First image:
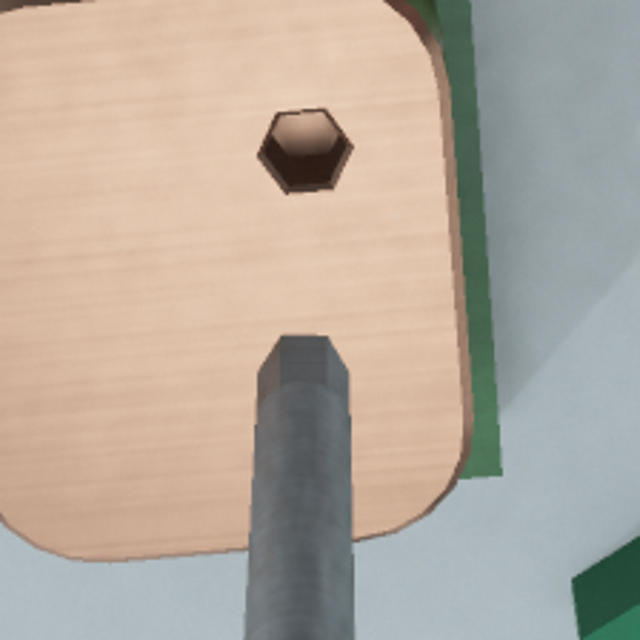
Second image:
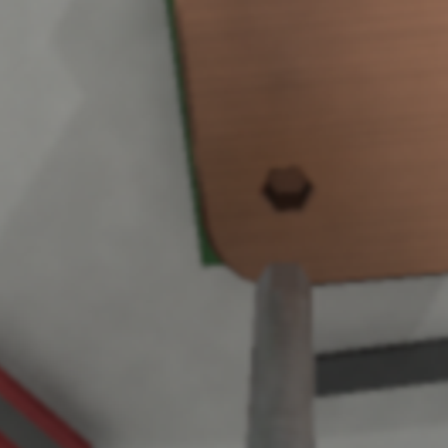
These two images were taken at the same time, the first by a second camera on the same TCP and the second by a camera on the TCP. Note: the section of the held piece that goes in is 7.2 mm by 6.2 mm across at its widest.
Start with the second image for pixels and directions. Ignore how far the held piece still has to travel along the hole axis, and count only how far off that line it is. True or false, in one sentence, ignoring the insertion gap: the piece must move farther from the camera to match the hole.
True, it must move farther from the camera.

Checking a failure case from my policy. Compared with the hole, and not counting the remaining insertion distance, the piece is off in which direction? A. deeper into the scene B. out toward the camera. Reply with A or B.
B

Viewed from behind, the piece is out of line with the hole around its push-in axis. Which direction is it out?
Clockwise

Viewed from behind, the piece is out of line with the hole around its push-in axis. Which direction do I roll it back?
Counterclockwise

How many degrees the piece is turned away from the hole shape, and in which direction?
7° clockwise
